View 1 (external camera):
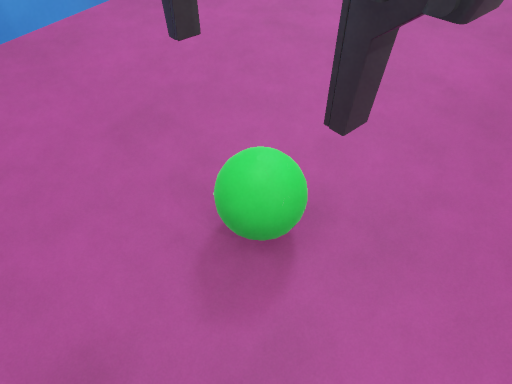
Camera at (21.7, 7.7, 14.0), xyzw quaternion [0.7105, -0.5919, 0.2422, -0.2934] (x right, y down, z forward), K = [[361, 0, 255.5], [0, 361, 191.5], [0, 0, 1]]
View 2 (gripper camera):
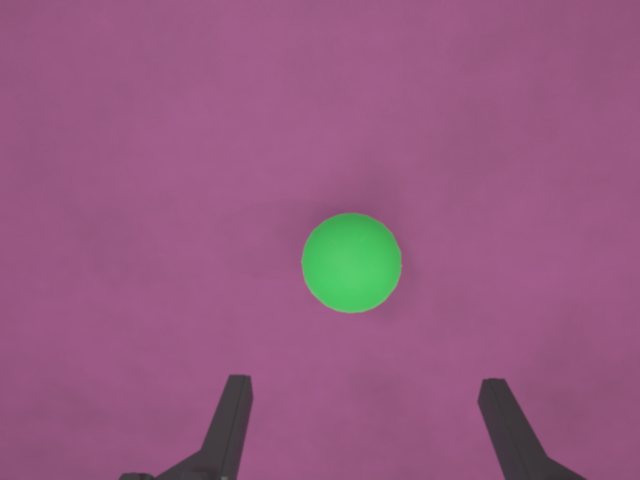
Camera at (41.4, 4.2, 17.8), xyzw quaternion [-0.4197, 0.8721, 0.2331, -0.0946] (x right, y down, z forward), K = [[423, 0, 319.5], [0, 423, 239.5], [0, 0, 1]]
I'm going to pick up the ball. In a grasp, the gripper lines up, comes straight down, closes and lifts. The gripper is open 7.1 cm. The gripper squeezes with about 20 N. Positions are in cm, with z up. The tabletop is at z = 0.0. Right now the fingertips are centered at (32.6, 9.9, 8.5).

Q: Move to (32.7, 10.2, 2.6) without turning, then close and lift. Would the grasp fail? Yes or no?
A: No
